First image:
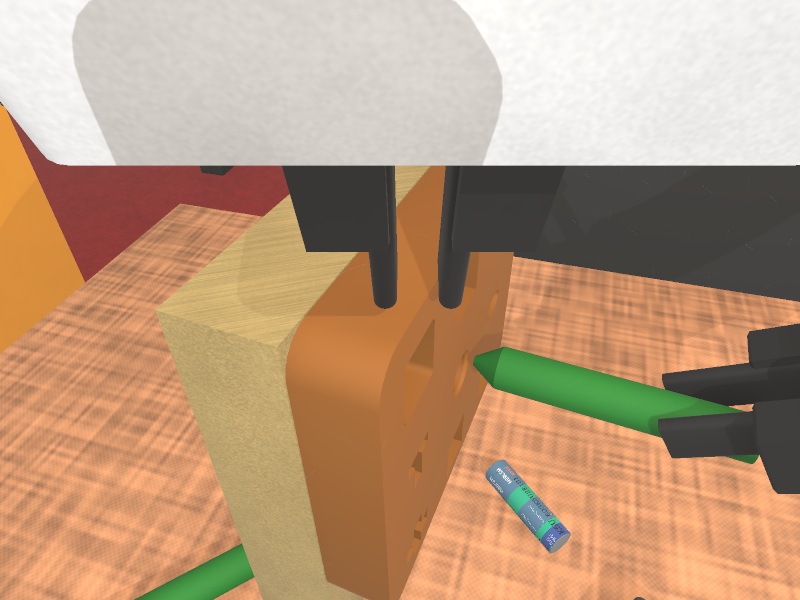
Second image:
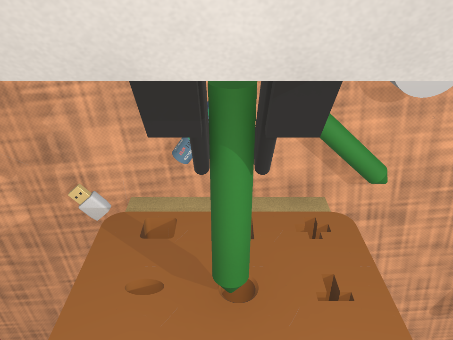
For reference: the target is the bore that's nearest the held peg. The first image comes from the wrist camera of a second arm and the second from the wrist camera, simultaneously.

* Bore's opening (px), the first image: x=461, y=373
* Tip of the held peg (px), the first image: x=474, y=360
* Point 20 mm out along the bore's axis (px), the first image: x=511, y=388
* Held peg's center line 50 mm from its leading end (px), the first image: x=608, y=398
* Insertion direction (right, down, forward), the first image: [-0.92, -0.24, 0.30]
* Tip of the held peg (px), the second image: x=230, y=289
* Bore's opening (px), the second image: x=238, y=286
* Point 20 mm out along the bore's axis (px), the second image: x=238, y=255
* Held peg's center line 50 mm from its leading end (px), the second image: x=231, y=199
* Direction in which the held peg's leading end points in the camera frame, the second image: [0.00, 0.87, 0.49]
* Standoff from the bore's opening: 4 mm
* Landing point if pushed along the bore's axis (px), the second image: x=230, y=295
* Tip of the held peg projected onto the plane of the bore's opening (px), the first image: x=464, y=357
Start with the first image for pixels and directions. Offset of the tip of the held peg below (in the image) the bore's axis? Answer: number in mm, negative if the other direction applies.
-6
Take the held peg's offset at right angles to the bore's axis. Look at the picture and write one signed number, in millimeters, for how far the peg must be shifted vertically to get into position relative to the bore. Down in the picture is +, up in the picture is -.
+6 mm
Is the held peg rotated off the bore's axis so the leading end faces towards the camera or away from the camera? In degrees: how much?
0°
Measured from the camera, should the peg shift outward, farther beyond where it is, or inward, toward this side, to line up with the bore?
Outward
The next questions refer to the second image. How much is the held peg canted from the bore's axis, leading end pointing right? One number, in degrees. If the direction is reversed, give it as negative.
0
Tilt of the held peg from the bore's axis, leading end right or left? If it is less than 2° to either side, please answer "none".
none
